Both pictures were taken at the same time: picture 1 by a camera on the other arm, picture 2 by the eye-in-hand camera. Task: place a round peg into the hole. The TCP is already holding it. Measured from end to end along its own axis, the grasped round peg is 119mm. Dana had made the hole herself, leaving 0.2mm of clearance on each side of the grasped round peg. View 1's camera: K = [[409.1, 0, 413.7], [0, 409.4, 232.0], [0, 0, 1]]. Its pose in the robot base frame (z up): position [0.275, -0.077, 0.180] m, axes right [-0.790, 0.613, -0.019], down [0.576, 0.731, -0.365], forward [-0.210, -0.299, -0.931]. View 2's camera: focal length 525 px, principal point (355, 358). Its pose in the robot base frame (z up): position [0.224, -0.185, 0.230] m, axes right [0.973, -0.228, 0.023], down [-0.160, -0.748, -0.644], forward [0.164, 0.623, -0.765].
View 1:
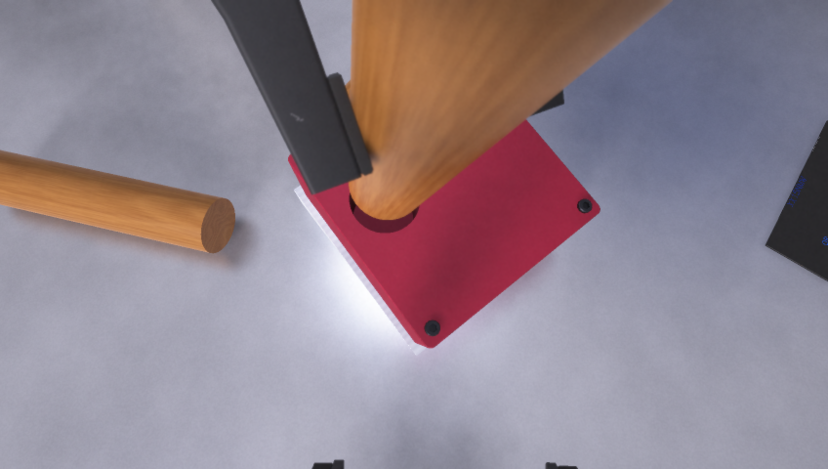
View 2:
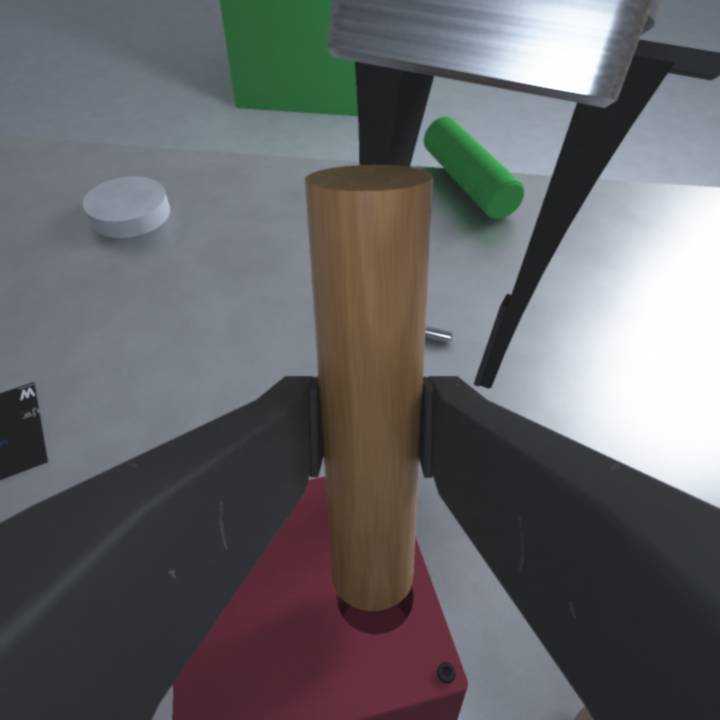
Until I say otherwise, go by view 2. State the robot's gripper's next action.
Tilt the round peg's back end 9.2 degrees towards the camera, pivoting on its tip. Move the round peg 0.08 cm right and 0.09 cm away from the camera. Then push it straight in.

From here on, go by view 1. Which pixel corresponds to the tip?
(387, 181)

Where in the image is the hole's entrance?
(384, 198)

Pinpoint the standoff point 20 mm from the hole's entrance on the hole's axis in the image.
(386, 179)

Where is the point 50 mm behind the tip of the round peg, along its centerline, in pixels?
(411, 132)

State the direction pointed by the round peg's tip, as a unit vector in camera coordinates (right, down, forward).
[-0.16, 0.08, 0.98]

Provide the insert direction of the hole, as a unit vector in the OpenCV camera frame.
[-0.10, 0.22, 0.97]

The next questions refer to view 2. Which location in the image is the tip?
(372, 573)

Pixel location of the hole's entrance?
(374, 594)

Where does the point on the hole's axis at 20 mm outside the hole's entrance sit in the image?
(374, 562)

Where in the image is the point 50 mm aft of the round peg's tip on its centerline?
(371, 448)

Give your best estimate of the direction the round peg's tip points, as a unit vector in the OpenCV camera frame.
[0.02, 0.86, 0.50]

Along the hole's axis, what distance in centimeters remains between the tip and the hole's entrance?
1.48 cm

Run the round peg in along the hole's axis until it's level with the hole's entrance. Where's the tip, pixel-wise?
(372, 596)

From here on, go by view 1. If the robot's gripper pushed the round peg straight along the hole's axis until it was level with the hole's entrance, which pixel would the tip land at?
(386, 195)

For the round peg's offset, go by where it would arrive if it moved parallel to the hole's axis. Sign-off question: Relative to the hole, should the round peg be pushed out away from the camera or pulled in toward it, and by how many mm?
In toward the camera, 1.1 mm

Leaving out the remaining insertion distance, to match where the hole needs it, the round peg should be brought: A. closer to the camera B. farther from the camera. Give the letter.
A
